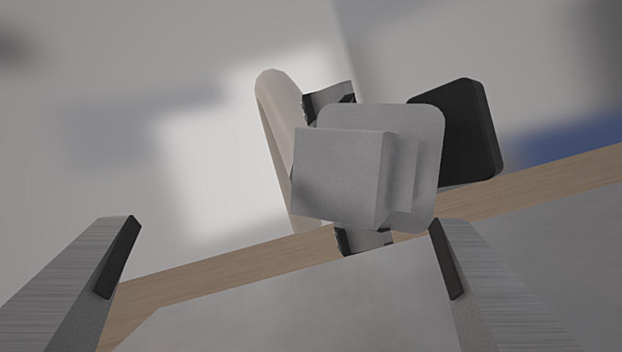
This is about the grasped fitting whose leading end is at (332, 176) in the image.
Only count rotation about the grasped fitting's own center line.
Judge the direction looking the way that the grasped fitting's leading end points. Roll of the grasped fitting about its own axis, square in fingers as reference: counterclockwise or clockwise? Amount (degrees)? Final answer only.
20 degrees counterclockwise
